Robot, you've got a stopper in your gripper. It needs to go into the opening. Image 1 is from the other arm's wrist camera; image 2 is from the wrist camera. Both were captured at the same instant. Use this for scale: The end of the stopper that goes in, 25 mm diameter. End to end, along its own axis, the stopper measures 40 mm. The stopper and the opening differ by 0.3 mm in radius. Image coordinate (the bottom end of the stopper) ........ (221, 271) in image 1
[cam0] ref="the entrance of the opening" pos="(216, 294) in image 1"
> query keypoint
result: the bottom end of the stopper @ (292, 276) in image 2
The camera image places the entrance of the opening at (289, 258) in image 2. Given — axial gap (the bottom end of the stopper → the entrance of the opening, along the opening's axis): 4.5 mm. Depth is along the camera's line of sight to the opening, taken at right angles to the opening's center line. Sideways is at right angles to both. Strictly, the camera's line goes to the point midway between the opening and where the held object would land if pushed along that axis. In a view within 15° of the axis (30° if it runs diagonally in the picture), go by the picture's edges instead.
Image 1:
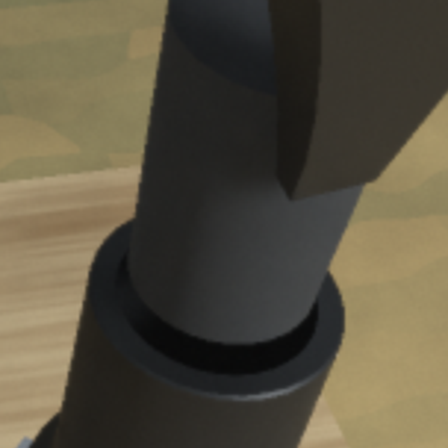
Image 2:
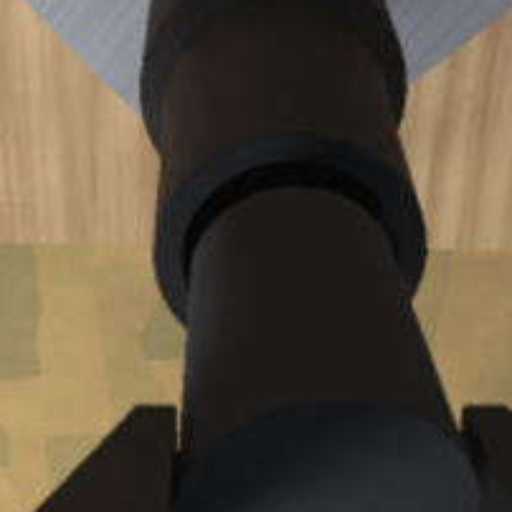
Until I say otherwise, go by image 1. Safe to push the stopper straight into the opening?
Yes. It's lined up and straight, so guide it straight in.
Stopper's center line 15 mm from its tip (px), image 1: (245, 186)
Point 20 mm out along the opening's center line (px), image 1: (250, 184)
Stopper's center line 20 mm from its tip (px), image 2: (307, 382)
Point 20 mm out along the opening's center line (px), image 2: (300, 358)
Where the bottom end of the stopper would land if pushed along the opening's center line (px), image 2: (290, 256)
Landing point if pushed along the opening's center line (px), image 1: (214, 294)
